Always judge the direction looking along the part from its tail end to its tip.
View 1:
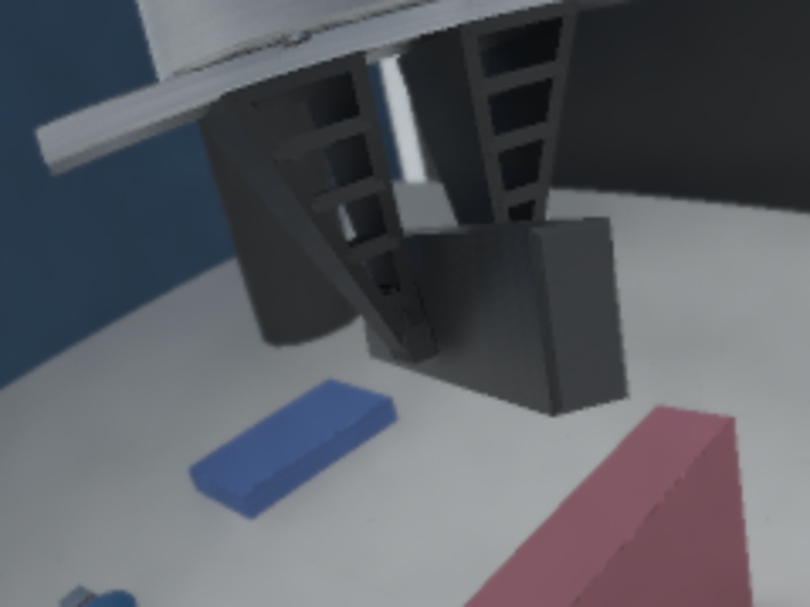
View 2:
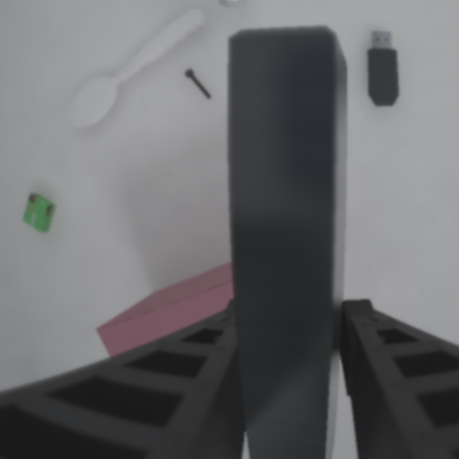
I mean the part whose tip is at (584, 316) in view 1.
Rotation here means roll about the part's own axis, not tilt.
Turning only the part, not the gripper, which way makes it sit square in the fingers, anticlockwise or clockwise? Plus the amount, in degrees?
10° clockwise
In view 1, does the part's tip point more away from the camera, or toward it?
toward
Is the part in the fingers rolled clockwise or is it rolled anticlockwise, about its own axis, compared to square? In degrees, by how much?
10° anticlockwise
